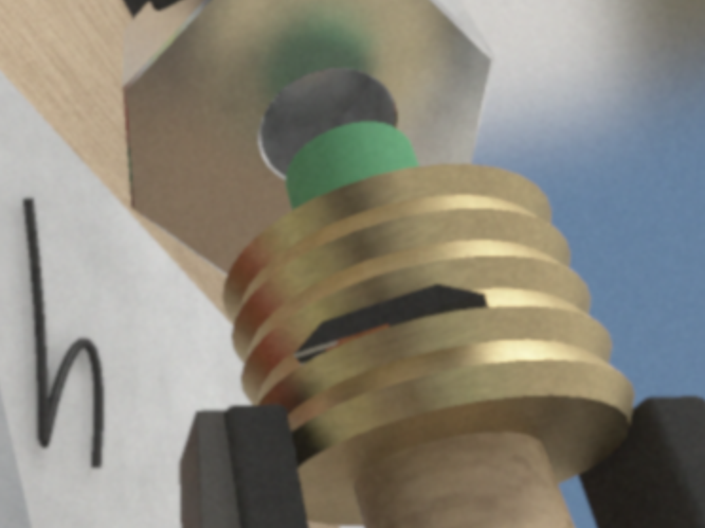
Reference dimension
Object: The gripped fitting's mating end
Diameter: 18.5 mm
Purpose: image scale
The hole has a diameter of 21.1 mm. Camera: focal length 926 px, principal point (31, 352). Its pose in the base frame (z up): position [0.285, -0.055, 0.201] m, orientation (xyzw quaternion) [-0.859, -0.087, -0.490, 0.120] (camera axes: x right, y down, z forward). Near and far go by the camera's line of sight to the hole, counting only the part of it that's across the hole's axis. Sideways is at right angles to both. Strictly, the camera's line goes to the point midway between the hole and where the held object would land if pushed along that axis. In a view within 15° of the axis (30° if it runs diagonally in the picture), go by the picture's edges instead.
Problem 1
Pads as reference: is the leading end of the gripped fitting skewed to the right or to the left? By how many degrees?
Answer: Left, 3 deg

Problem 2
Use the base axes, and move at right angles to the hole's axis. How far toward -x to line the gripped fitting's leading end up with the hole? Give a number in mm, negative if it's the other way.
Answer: -2

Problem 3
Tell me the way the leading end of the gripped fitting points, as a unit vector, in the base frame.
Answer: [0.14, 0.97, -0.21]

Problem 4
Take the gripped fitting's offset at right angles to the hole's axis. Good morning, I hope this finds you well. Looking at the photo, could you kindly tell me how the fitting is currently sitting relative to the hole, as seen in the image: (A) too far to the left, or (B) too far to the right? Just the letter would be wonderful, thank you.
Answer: B

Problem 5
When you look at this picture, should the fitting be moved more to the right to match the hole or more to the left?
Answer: left

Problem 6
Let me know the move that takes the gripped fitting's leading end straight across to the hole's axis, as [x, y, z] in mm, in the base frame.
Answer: [1.9, -1.3, -1.3]

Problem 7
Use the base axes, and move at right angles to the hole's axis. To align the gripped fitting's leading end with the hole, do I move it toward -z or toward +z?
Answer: -z

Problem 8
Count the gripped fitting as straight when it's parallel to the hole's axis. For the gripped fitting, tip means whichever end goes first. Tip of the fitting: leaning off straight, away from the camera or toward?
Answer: Toward

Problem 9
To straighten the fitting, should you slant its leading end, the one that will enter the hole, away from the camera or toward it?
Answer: away

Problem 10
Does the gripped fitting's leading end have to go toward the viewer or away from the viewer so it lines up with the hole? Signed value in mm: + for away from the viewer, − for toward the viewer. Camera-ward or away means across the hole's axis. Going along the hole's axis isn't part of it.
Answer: 2

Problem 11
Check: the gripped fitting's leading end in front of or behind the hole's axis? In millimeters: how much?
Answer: In front, 2 mm

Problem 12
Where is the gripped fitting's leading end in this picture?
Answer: (345, 163)

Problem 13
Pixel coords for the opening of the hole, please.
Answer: (327, 130)

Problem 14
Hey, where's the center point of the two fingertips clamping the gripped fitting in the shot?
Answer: (437, 433)

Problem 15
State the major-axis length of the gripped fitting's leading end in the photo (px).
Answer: 125 px

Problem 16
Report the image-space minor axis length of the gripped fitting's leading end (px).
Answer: 70 px

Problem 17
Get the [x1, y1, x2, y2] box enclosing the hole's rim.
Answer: [260, 70, 394, 184]

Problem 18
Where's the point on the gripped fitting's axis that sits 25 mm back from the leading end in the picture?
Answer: (391, 303)

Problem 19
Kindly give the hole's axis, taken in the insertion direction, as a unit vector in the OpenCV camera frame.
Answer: [0.08, -0.69, 0.72]

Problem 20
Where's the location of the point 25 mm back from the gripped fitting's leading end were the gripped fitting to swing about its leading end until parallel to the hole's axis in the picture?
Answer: (377, 267)

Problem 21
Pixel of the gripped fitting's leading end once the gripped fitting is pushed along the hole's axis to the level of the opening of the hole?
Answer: (331, 115)

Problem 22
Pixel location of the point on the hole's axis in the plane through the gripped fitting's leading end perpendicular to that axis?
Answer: (340, 178)
